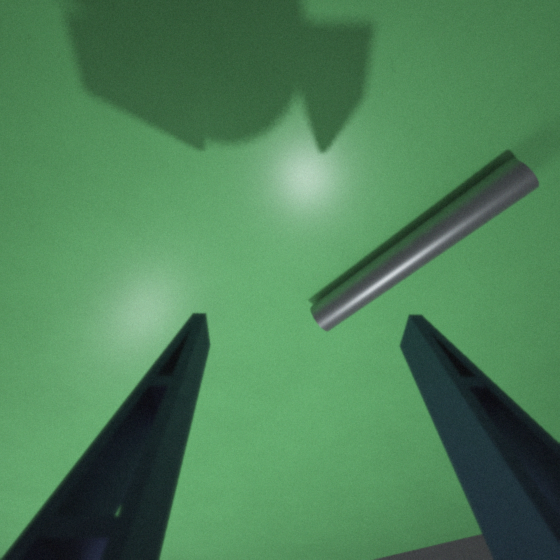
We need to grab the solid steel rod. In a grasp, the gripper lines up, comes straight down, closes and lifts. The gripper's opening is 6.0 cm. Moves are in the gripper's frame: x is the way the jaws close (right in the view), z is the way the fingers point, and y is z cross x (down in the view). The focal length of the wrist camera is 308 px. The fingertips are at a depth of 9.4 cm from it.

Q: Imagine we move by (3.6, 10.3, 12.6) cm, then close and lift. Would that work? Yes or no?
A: No

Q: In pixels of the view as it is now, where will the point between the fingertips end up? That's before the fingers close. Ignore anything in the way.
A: (329, 325)

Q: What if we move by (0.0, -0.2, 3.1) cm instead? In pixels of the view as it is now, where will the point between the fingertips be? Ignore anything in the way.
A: (300, 274)

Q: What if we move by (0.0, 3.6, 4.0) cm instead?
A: (295, 333)
